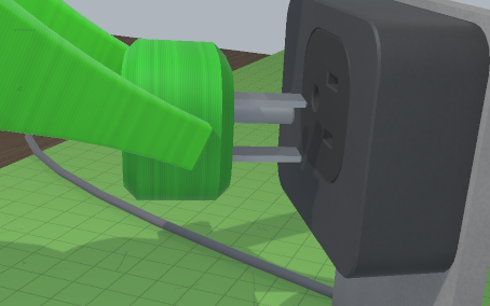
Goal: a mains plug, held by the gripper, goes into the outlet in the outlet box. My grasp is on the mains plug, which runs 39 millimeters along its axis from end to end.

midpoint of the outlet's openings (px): [322, 104]
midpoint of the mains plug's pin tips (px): [297, 121]
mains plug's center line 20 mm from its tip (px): [211, 119]
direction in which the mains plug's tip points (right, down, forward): [0.98, 0.00, 0.20]
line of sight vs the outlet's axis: 72 deg
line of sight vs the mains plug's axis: 78 deg
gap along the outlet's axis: 5 mm
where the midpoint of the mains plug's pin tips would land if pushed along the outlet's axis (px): [317, 121]
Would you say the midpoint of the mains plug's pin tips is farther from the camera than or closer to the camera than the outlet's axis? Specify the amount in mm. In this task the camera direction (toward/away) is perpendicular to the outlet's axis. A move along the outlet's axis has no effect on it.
farther, 3 mm
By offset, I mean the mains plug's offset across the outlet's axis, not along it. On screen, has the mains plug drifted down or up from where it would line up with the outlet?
Down
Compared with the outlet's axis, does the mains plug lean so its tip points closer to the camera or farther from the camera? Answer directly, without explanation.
closer
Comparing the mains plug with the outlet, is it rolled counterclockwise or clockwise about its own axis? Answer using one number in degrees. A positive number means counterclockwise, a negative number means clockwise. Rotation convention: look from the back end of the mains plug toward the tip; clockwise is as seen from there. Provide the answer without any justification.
-2
